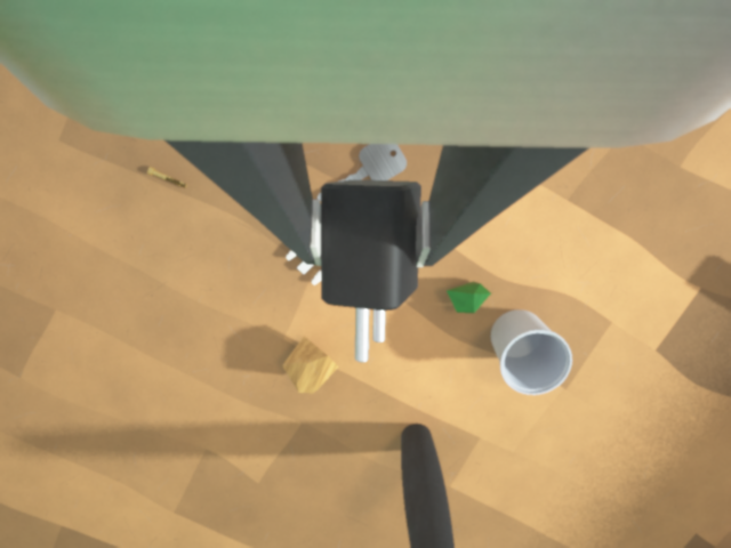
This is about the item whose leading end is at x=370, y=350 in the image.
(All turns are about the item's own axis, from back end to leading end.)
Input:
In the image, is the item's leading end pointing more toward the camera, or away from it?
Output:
Away

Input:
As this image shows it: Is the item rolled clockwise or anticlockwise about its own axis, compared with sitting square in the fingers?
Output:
Clockwise
